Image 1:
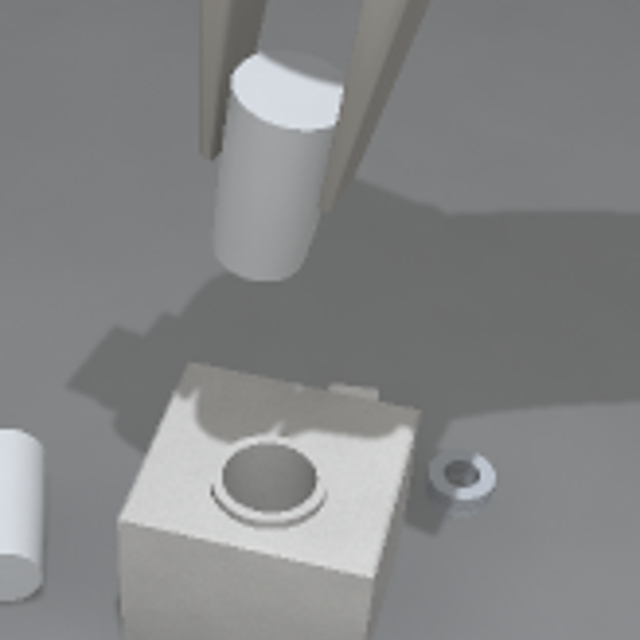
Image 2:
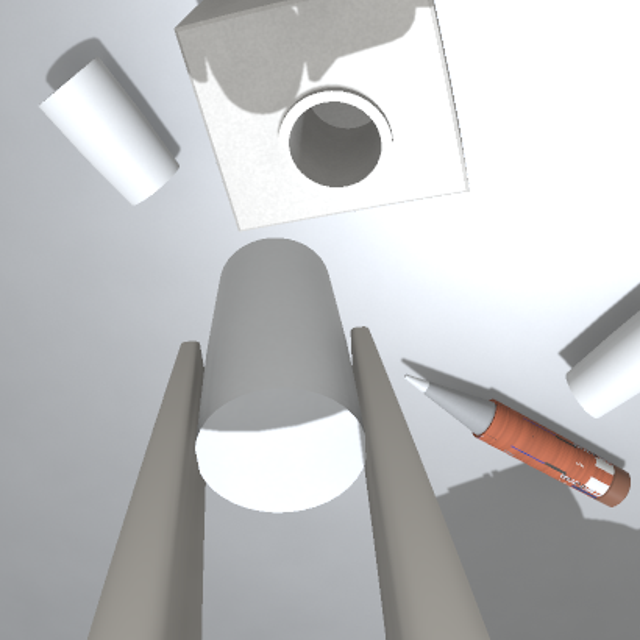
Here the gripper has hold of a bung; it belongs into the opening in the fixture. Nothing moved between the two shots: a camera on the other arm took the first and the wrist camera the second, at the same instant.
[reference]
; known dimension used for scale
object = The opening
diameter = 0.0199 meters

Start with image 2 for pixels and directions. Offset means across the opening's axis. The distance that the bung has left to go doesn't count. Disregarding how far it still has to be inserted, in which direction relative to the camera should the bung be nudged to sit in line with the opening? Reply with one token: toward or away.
toward
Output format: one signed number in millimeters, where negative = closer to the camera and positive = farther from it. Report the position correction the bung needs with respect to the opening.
-1.5
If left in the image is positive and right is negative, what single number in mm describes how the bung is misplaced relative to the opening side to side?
+4.6 mm
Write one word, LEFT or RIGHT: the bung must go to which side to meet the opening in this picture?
RIGHT
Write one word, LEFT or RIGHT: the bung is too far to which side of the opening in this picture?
LEFT
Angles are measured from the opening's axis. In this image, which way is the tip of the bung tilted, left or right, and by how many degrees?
Left, 9 degrees
